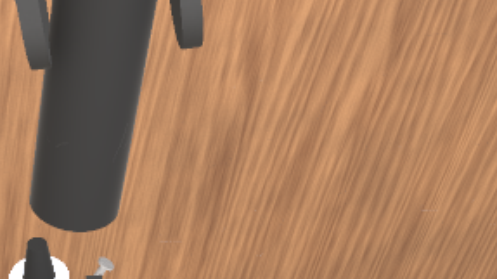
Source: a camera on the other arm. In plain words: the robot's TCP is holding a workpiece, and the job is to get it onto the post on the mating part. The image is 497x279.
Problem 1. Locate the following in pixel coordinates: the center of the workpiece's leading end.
(74, 204)

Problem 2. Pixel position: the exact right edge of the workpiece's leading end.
(118, 207)

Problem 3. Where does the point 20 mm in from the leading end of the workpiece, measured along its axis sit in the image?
(89, 99)

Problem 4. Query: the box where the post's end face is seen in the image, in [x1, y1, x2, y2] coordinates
[27, 237, 47, 251]

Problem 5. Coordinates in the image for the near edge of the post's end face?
(37, 251)

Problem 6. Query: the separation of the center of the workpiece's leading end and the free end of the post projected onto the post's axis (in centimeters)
0.92

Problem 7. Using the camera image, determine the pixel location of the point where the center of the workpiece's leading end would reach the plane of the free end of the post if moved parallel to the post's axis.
(75, 246)

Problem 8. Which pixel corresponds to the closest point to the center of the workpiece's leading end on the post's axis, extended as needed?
(34, 202)

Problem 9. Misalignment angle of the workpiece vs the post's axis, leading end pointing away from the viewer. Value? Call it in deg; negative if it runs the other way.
-3

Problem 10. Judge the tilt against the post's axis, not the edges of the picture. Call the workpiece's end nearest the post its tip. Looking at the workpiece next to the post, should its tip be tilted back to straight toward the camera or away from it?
Its tip should be tilted back away from the camera.

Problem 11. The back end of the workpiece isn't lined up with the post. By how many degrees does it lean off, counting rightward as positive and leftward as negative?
+8°

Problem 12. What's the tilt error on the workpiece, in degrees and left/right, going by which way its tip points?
8° left

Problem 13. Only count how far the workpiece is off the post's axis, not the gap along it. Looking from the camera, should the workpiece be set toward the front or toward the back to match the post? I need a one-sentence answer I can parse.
It should be set toward the back.

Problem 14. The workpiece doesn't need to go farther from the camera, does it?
Yes, it does.

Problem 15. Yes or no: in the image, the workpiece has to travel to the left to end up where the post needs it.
Yes
